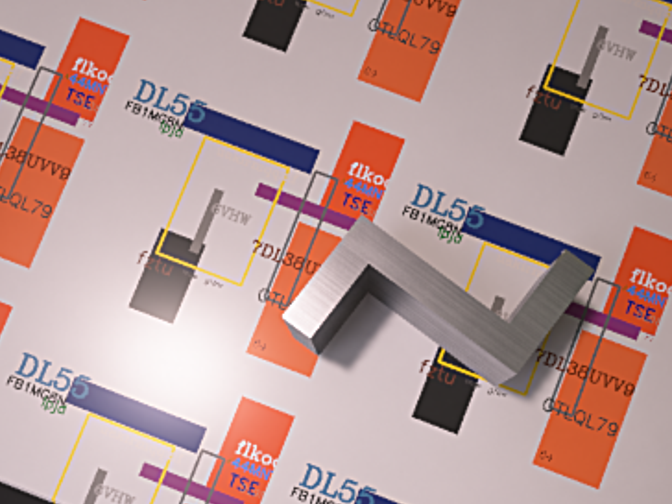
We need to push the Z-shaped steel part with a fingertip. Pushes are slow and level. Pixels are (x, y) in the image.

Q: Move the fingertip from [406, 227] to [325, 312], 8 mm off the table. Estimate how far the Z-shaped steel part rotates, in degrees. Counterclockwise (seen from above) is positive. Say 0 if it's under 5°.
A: 39
